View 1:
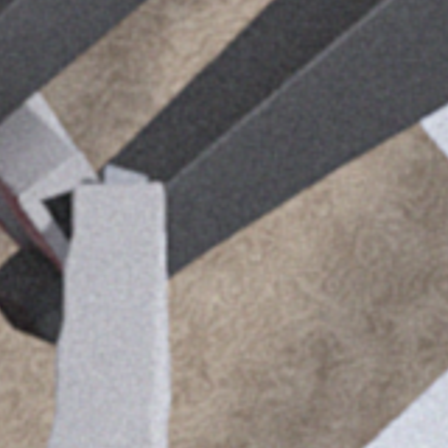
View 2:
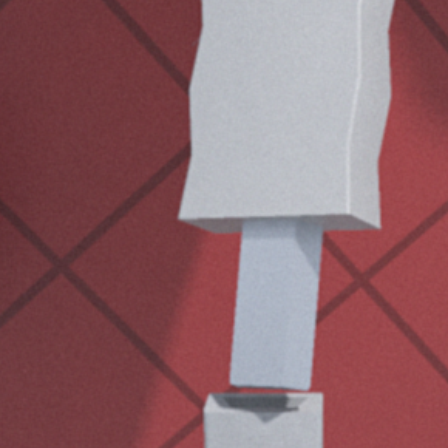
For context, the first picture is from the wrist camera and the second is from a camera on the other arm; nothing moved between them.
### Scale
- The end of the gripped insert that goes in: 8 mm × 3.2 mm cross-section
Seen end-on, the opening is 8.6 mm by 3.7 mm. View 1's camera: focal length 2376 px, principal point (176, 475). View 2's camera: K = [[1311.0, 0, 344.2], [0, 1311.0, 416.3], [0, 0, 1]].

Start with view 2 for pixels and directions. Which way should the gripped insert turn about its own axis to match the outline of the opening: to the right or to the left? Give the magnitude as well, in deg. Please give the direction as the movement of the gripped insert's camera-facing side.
Right, 28 degrees
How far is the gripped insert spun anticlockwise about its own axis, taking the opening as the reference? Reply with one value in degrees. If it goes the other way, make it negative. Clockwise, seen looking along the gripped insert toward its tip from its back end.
-28
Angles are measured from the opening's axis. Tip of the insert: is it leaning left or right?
Left.
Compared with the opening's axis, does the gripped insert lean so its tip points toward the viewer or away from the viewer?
Toward
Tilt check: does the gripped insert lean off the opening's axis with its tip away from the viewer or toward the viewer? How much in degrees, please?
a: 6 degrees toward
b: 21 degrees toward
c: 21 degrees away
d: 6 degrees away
b
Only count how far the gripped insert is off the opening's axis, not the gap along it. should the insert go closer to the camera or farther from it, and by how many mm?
farther from the camera, 3.7 mm
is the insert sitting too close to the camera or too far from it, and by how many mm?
too close to the camera, 3.7 mm
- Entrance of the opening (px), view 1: (83, 226)
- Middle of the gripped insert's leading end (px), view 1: (128, 207)
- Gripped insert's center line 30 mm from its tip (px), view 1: (117, 391)
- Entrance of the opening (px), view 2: (264, 402)
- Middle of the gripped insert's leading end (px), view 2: (264, 387)
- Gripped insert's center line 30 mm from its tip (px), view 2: (290, 74)
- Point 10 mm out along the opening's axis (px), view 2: (262, 301)
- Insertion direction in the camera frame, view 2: [0.00, 0.95, 0.31]
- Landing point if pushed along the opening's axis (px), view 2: (265, 413)
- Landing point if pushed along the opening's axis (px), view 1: (117, 198)
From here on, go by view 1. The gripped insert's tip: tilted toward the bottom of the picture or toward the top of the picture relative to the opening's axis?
Up
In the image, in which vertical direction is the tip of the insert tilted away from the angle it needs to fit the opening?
Up
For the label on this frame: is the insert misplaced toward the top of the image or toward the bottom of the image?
Top
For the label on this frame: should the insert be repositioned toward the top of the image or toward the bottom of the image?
Bottom
